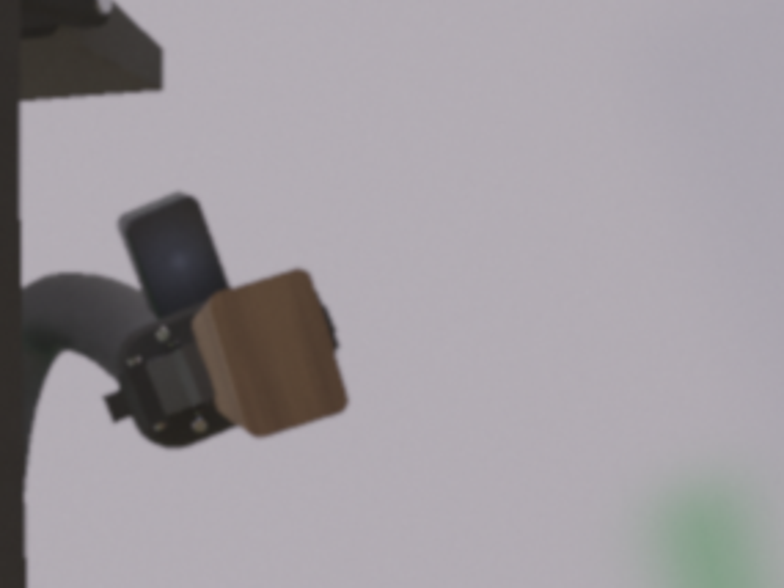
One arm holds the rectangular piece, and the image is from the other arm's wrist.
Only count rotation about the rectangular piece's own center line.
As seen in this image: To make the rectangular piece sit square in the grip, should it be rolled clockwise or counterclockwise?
counterclockwise
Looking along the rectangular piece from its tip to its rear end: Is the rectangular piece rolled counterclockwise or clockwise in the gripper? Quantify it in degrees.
clockwise, 5°
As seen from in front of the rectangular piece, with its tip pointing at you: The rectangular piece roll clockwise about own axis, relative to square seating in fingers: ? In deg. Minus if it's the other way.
5
